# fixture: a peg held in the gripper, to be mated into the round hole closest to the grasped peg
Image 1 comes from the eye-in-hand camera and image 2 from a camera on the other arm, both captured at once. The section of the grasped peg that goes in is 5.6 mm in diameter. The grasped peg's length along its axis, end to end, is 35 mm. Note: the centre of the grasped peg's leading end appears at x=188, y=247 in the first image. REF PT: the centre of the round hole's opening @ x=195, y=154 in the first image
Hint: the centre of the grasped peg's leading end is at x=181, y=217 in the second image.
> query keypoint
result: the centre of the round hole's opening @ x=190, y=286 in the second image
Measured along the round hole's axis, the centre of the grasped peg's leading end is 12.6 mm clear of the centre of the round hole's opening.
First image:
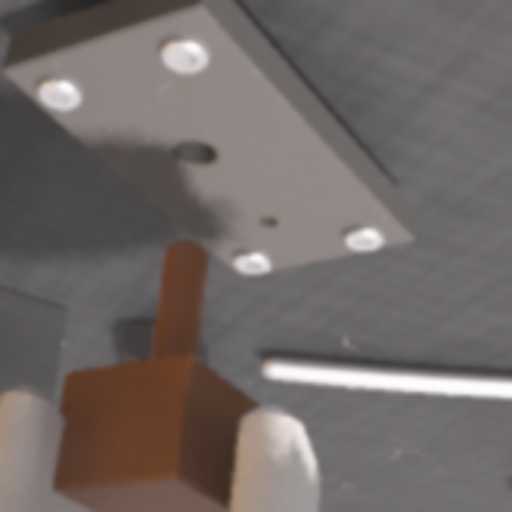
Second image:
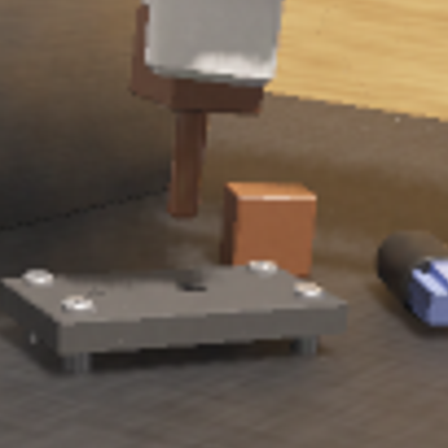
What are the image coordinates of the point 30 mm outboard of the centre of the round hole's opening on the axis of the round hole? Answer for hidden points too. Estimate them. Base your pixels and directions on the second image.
x=200, y=119

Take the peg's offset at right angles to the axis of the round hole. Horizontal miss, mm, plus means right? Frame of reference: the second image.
-2.4 mm

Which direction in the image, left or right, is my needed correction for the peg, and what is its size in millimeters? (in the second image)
Right, 2.4 mm

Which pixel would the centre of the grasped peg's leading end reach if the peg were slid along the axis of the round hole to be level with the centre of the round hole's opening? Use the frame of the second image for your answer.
x=178, y=286

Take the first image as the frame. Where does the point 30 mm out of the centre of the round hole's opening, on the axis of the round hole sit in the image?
x=169, y=367

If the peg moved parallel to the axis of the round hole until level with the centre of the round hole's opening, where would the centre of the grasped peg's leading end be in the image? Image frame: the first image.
x=198, y=164

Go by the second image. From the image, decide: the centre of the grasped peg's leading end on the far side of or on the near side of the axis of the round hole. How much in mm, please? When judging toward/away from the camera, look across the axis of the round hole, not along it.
Near side, 0.2 mm

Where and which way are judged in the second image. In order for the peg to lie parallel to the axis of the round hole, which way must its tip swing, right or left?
Right

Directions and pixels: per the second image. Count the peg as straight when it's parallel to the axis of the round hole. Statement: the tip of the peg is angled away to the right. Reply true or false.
false

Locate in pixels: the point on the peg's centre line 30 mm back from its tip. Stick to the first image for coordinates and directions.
x=161, y=470

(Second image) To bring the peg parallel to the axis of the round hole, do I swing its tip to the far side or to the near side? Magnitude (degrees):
0 deg

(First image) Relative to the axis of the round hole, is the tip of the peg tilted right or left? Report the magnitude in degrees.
Right, 1 deg

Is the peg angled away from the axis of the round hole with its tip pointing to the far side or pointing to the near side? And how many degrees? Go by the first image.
Far side, 3 deg

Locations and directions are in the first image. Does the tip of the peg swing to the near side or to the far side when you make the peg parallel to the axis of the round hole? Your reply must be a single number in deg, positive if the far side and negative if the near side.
-3

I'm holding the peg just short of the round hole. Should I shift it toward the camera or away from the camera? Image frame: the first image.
I should shift it toward the camera.
